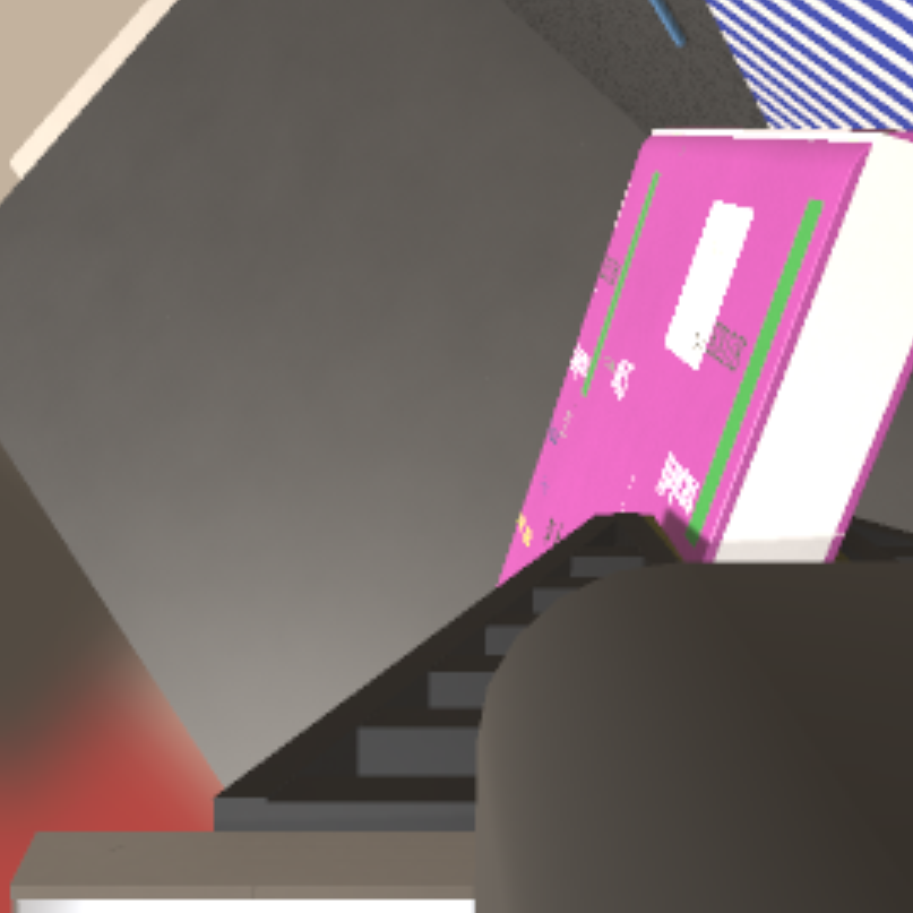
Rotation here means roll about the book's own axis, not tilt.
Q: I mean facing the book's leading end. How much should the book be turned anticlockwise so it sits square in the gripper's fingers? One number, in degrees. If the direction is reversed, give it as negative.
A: -16
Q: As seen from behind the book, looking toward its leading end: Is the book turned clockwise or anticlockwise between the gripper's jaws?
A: clockwise
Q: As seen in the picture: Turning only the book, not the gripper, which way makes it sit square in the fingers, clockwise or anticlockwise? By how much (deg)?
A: anticlockwise, 16°
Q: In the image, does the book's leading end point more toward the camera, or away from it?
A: away
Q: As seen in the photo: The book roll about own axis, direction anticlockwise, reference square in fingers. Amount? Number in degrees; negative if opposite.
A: -16
